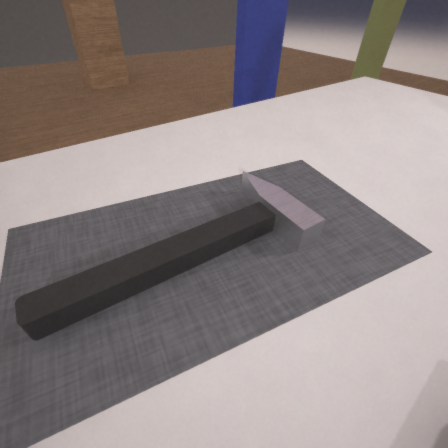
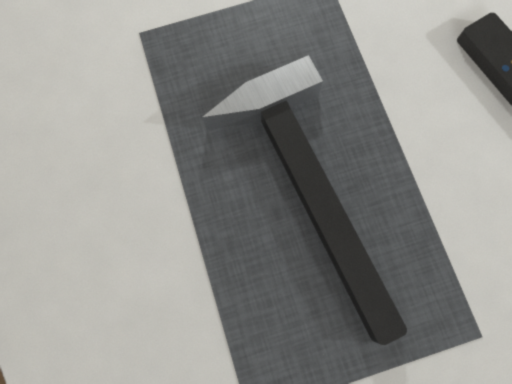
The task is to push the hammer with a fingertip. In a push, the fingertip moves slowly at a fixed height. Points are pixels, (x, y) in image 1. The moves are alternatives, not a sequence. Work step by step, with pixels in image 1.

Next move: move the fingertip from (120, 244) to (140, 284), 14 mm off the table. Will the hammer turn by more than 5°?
Center of mass: (268, 215)
Looking along the push, its line passes 149 mm right of the center of mass.
Pushing on the right turns it counterclockwise.
Answer: Yes.

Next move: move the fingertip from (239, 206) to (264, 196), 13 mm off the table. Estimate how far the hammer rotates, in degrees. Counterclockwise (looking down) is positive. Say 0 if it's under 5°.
Center of mass: (268, 215)
Looking along the push, its line passes 31 mm left of the center of mass.
Pushing on the left turns it clockwise.
Answer: -22

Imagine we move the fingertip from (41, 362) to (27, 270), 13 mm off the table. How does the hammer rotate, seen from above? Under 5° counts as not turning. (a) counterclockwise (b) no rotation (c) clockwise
Center of mass: (268, 215)
Looking along the push, its line passes 226 mm left of the center of mass.
Pushing on the left turns it clockwise.
Answer: c
